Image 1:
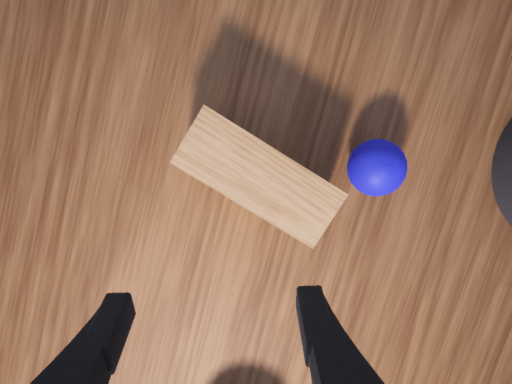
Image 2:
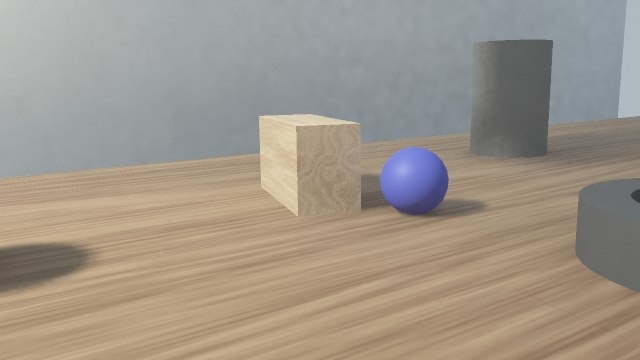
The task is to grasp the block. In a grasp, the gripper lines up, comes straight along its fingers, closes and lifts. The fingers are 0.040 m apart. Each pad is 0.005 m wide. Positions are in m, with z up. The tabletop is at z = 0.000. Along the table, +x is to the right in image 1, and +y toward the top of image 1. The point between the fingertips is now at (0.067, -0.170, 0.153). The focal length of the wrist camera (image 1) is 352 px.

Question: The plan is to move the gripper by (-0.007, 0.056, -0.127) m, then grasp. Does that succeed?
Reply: No.

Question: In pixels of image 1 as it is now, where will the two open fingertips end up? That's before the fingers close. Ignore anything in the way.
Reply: (189, 115) and (257, 113)

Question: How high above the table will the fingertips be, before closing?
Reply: 0.026 m

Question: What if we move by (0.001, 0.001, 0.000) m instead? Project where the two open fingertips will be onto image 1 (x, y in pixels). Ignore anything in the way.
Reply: (137, 299) and (299, 293)

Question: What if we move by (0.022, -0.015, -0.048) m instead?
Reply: (232, 285) and (335, 281)
